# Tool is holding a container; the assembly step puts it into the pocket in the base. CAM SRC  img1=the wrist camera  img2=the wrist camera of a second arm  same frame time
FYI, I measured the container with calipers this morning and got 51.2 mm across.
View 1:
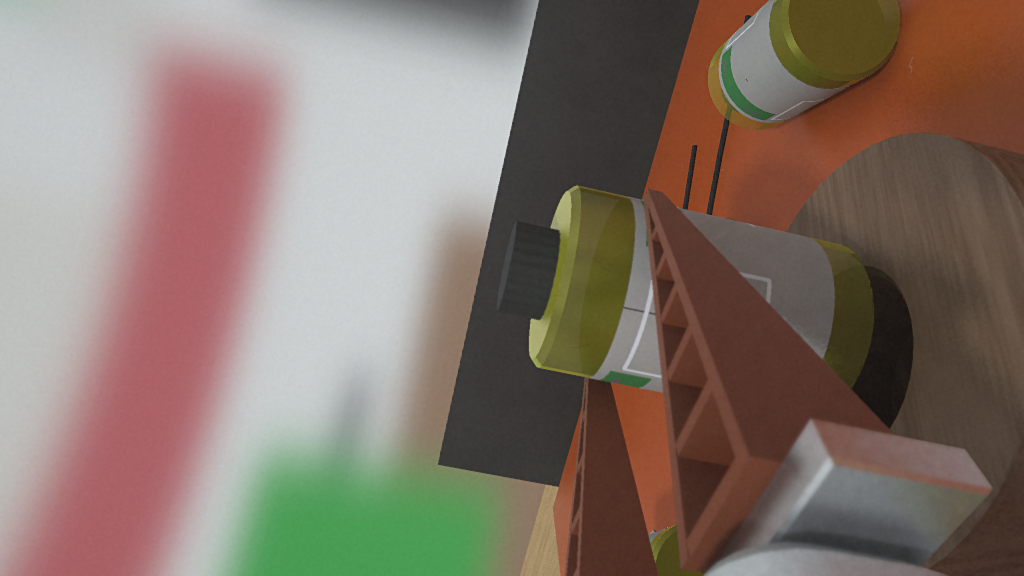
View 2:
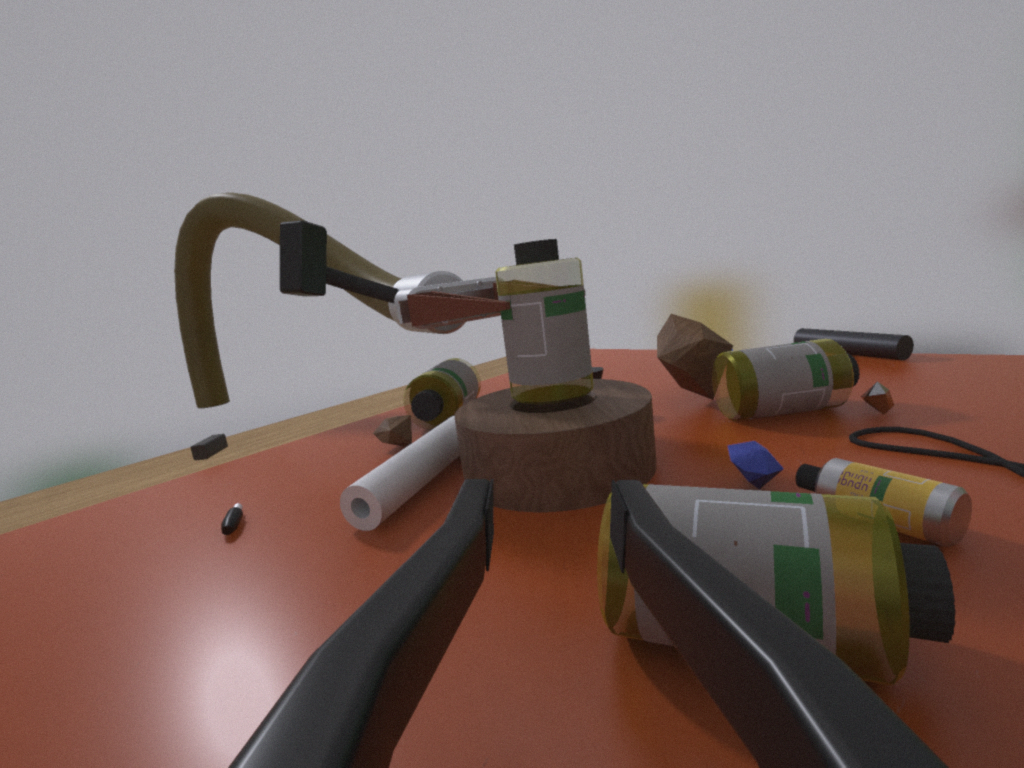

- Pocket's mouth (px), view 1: (841, 362)
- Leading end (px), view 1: (819, 332)
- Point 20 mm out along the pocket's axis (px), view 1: (775, 349)
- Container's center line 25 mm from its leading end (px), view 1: (737, 315)
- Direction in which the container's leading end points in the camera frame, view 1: [0.98, 0.20, 0.08]
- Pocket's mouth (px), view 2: (552, 400)
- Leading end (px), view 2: (552, 393)
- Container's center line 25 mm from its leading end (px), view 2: (548, 354)
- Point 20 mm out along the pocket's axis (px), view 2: (549, 369)
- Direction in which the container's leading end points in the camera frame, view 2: [0.13, 0.97, 0.21]
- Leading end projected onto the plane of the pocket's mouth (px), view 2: (553, 403)
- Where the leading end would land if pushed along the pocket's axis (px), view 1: (839, 336)

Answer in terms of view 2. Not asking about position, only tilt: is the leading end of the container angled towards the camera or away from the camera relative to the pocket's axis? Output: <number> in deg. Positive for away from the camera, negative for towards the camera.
0

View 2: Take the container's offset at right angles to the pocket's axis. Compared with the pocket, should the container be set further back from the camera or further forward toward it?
Further back

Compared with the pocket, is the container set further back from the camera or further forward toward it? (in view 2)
Further forward

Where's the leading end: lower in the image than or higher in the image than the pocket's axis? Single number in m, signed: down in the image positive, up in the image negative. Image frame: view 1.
-0.0072

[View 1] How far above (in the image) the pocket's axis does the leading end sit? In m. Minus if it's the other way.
0.0072
